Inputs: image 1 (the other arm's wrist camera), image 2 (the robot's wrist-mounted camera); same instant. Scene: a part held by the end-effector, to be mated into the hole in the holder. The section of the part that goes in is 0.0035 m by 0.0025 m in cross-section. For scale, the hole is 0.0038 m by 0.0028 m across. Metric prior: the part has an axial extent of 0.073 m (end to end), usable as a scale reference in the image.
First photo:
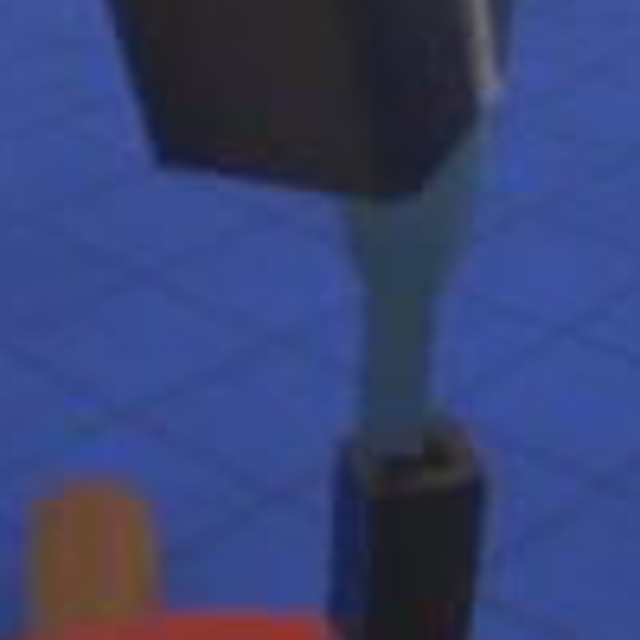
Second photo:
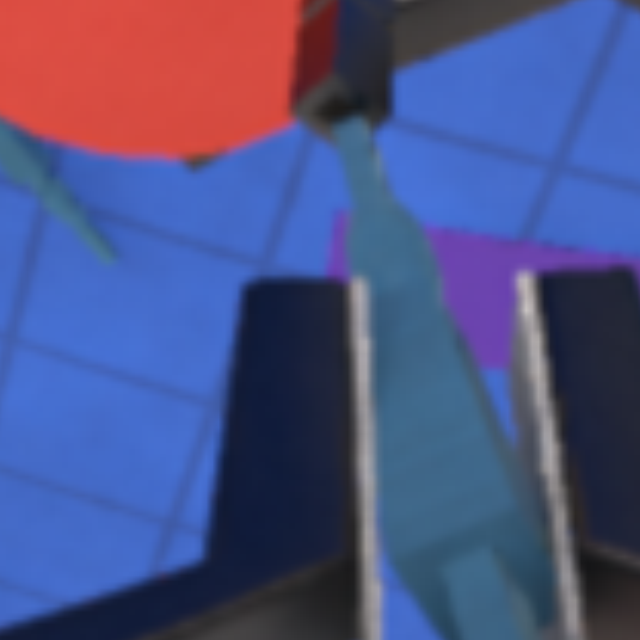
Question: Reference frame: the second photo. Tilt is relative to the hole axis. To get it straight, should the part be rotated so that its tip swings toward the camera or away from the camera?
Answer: Toward the camera

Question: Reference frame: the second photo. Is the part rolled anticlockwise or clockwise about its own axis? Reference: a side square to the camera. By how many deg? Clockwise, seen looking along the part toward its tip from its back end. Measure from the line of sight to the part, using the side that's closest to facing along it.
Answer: Hard to tell from this view: probably between 3° clockwise and 37° anticlockwise. A closer look or another angle would help.

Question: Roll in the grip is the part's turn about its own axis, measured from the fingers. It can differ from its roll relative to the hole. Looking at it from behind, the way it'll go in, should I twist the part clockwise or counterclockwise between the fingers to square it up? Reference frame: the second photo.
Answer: clockwise

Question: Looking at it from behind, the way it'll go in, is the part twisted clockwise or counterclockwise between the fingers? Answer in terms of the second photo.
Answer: counterclockwise

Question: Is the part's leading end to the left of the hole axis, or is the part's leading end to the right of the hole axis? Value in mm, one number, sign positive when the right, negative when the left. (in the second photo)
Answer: 1.3

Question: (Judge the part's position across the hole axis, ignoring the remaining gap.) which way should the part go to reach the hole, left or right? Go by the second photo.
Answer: left

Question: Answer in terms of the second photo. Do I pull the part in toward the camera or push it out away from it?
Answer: Pull it in toward the camera, 0.7 mm.

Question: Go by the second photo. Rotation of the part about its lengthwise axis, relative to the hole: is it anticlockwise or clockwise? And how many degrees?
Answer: Unclear from this view: probably between 42° clockwise and 11° clockwise. I'd look again from closer, or from another side.

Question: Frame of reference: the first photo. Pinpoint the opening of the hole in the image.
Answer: [412, 456]

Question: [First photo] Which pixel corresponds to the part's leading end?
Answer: [390, 437]

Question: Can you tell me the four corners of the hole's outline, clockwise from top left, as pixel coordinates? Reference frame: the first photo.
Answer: [369, 448], [435, 433], [455, 464], [388, 480]

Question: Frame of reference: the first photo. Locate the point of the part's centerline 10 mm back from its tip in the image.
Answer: [398, 310]

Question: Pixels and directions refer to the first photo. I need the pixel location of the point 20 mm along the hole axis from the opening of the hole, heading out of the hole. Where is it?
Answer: [436, 145]

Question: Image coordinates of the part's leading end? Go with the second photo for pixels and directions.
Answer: [355, 137]

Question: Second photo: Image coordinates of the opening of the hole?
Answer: [340, 115]

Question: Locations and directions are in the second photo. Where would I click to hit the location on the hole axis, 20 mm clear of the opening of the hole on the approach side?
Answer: [330, 260]

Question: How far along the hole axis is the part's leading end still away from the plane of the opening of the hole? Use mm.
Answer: 2.0 mm

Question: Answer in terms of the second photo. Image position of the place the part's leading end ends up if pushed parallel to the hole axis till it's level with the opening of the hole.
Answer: [356, 124]

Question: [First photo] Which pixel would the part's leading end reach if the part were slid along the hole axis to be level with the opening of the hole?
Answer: [387, 465]
